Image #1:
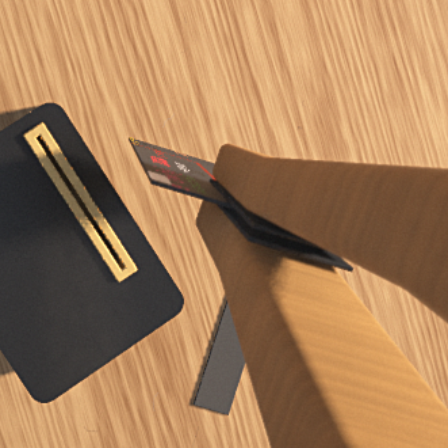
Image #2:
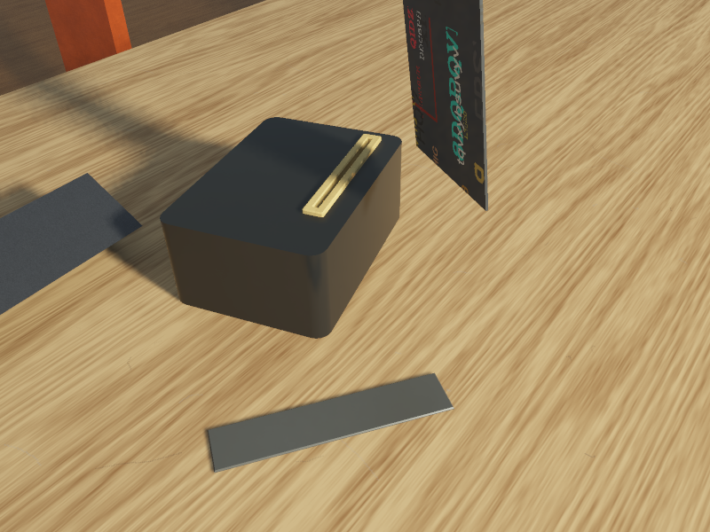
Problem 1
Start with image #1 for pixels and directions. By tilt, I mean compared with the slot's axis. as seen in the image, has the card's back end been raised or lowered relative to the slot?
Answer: it's been lowered.
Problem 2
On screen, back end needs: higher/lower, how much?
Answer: Higher, 4°
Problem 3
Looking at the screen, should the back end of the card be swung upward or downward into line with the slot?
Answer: upward
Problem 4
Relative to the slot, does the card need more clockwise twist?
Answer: Yes.
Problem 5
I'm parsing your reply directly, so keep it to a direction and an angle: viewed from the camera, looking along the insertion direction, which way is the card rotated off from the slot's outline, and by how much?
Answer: counterclockwise 40°
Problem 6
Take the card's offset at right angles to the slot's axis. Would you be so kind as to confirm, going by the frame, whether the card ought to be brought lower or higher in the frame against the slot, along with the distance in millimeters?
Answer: Lower, 14.7 mm
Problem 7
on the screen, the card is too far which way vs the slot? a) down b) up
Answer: b
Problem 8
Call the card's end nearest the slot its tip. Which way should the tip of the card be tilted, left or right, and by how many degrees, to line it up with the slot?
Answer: Left, 6 degrees
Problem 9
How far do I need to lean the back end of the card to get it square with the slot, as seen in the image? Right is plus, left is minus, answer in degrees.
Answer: 6°
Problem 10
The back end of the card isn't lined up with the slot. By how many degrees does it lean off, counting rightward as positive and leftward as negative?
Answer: -6°
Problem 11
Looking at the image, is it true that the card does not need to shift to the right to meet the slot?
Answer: Yes
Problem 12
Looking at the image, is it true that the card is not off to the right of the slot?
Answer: No
